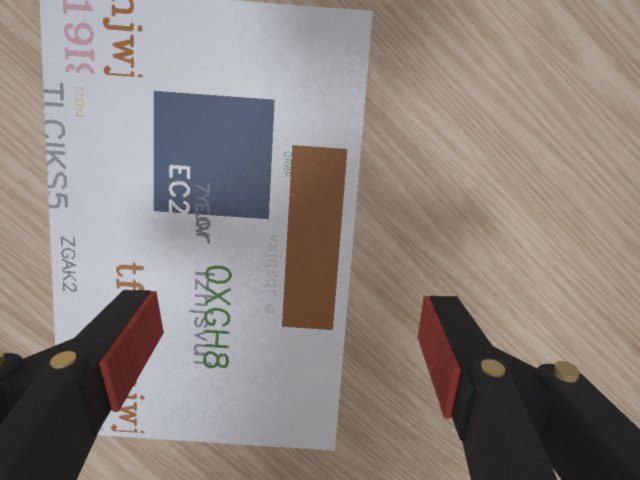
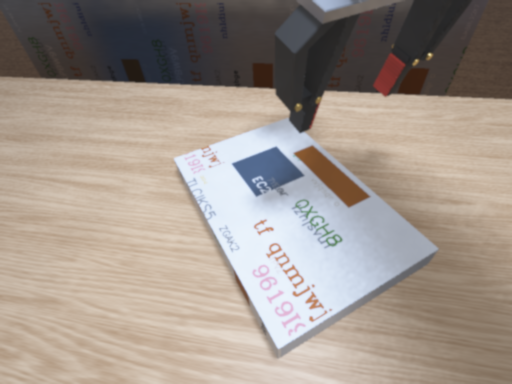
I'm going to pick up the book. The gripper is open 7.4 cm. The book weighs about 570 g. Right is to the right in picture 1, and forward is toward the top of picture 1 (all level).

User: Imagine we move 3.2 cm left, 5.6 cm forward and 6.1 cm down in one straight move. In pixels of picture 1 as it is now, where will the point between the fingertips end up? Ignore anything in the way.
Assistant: [222, 131]

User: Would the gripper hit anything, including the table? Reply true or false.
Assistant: false

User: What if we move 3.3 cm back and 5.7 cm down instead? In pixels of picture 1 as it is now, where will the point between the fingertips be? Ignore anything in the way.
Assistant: [301, 339]

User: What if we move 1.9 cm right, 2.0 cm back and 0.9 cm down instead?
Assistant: [354, 364]

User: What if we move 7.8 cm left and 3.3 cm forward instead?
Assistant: [2, 198]

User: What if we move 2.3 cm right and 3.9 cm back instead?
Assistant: [367, 437]
